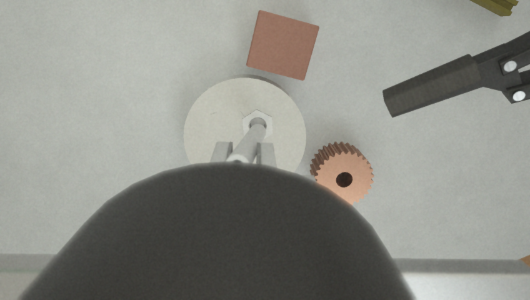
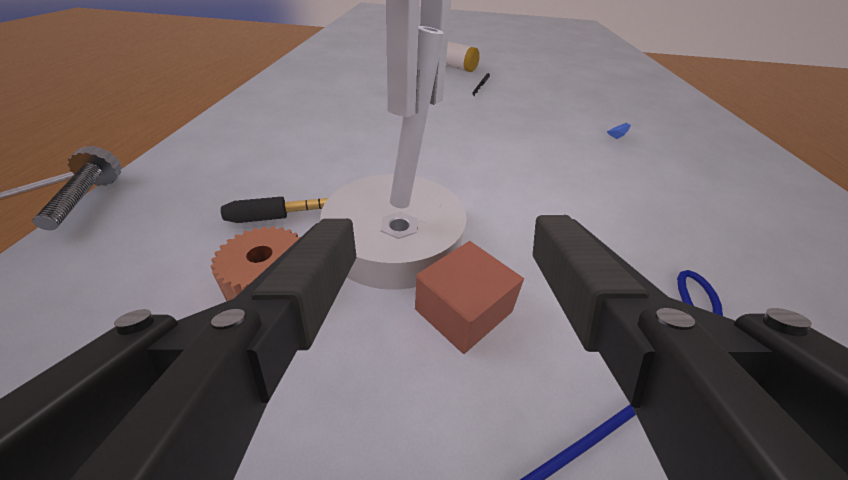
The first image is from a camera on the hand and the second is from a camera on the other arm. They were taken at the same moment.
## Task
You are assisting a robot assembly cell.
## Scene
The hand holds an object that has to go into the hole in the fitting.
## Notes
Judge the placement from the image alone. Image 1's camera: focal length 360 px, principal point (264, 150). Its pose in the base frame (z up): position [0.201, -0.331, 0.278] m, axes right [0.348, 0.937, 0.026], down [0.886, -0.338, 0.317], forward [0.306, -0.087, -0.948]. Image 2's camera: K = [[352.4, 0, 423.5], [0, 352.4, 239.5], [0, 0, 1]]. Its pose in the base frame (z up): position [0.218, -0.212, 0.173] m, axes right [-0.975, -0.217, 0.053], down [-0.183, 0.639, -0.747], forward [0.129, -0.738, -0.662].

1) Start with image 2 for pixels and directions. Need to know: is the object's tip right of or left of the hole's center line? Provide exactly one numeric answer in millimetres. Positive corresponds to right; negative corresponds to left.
0.0
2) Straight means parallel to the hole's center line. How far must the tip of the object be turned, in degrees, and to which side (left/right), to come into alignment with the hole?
8 degrees, right
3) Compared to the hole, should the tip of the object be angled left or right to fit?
Right.
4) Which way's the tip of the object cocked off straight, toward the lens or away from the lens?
Toward
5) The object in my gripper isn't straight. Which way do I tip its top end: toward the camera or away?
Toward the camera.
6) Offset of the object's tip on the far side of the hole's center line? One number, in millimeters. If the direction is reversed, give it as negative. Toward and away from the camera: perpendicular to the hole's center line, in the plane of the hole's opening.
0.0
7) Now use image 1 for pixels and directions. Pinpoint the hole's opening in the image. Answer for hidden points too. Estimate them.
(257, 126)
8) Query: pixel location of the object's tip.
(257, 132)
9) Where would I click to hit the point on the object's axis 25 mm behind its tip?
(252, 140)
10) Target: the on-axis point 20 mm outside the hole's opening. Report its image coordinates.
(257, 135)
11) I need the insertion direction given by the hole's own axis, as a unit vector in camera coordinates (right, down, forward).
[-0.03, -0.32, 0.95]
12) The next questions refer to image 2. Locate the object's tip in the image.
(399, 202)
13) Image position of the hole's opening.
(399, 224)
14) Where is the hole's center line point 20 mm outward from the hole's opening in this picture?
(399, 192)
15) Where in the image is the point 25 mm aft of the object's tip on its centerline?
(407, 156)
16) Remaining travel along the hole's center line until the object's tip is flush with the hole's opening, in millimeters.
13.8 mm
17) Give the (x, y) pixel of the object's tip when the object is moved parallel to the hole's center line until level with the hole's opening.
(399, 224)
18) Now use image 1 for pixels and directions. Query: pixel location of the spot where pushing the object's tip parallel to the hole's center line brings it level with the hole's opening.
(257, 126)
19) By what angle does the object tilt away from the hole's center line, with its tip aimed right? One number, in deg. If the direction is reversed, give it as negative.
7
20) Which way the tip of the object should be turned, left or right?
It should be turned to the left.
